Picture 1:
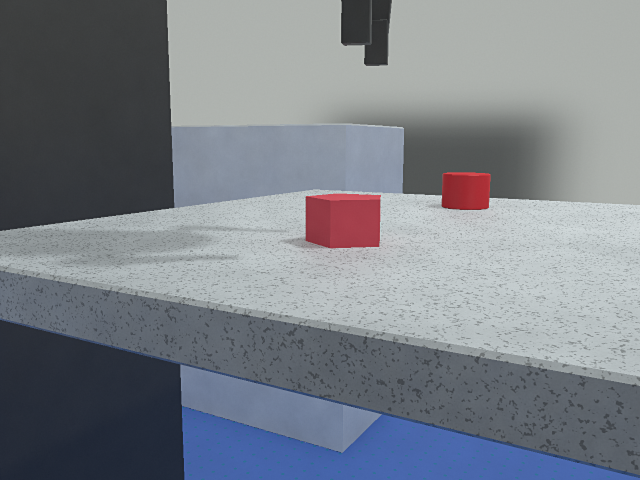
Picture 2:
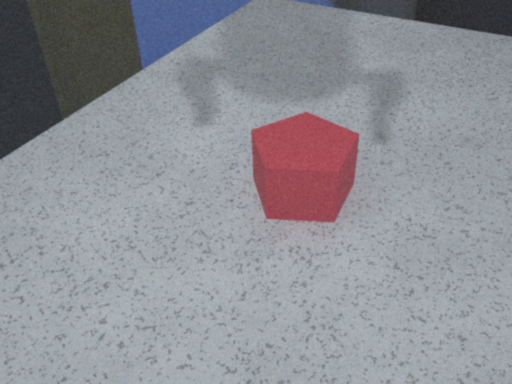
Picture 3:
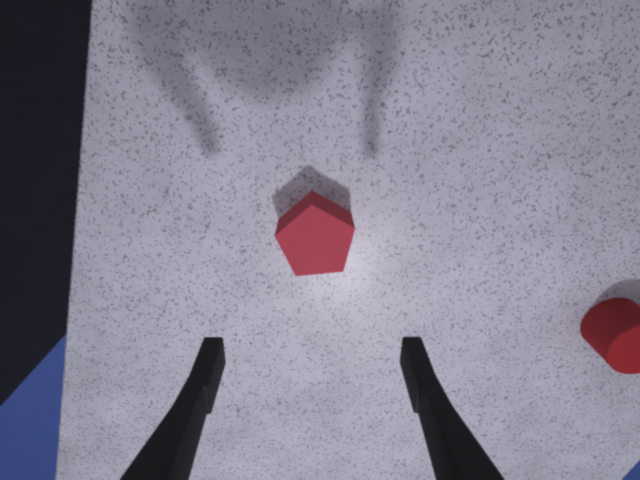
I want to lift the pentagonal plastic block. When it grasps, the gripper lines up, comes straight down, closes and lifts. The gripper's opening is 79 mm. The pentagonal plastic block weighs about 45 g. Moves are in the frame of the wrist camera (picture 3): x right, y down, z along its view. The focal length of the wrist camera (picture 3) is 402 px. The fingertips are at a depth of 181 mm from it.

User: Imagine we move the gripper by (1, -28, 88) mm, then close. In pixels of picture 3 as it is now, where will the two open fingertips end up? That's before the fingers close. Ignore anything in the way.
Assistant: (257, 272) and (376, 273)

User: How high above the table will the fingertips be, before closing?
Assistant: 25 mm

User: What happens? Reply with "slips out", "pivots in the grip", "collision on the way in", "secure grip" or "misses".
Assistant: secure grip

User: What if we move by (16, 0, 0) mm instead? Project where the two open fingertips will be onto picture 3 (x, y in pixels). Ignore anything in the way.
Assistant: (261, 350) and (436, 350)

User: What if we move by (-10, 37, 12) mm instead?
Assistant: (210, 421) and (375, 420)

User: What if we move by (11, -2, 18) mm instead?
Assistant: (256, 336) and (415, 336)

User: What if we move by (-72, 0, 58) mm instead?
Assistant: (126, 323) and (260, 323)

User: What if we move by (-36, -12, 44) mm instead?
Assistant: (178, 306) and (320, 306)

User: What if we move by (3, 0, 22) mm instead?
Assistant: (240, 338) and (396, 338)

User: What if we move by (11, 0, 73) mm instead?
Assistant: (269, 318) and (394, 318)
